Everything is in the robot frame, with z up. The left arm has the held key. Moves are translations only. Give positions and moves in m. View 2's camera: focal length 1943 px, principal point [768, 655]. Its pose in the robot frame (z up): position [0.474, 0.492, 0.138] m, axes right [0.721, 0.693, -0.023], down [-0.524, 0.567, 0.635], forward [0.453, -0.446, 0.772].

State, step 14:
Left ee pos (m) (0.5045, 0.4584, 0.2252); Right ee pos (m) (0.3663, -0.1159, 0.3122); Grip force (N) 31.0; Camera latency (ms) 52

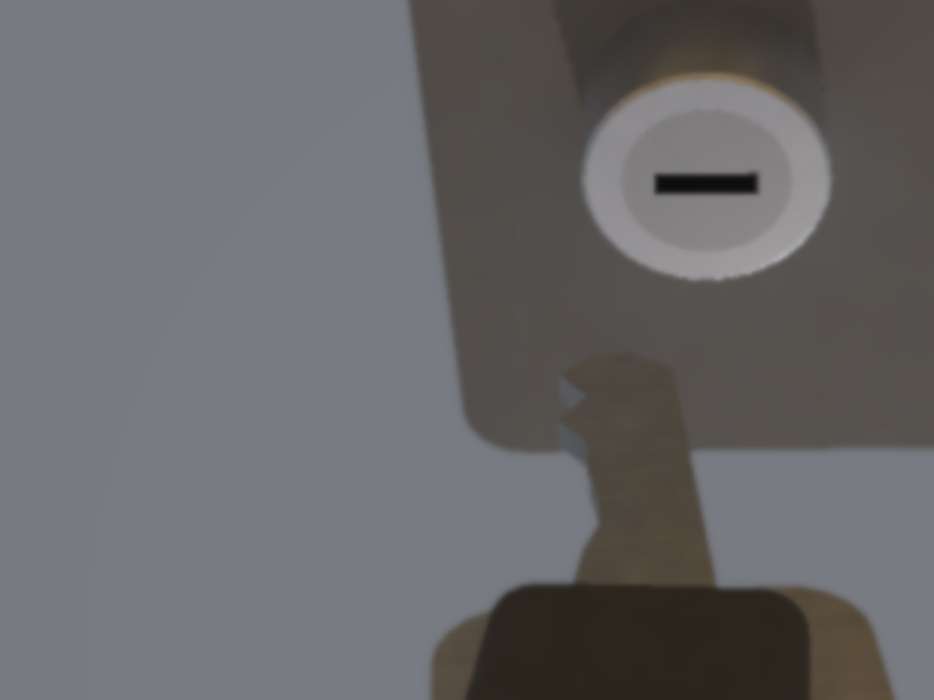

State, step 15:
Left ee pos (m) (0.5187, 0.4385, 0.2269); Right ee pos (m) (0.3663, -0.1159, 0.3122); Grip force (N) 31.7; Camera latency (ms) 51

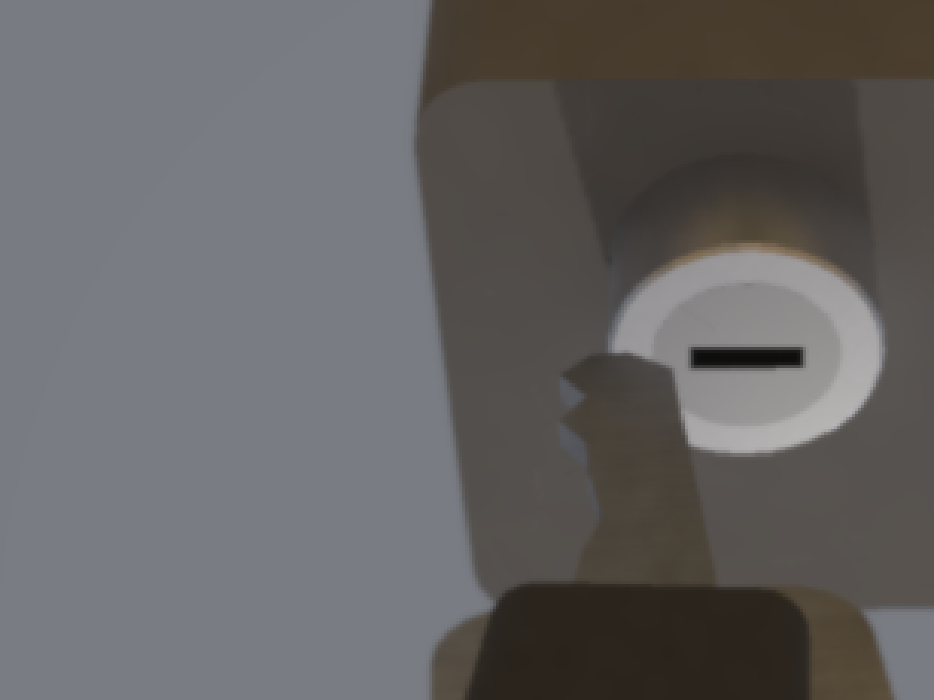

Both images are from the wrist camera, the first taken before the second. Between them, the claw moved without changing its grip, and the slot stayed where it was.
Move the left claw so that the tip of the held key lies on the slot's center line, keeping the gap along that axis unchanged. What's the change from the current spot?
(0.0077, 0.0069, 0.0046)
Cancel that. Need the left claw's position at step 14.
(0.5045, 0.4584, 0.2252)
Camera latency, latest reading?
51 ms
